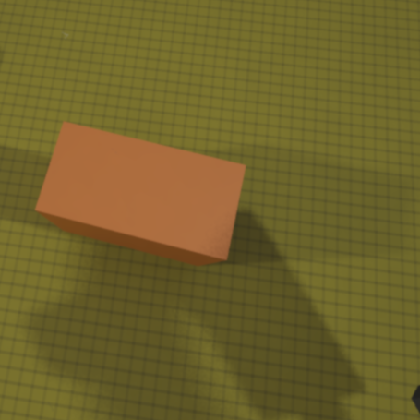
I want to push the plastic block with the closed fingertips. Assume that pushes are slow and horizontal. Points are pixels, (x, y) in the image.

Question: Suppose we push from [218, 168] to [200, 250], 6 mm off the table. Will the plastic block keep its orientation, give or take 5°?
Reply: No.
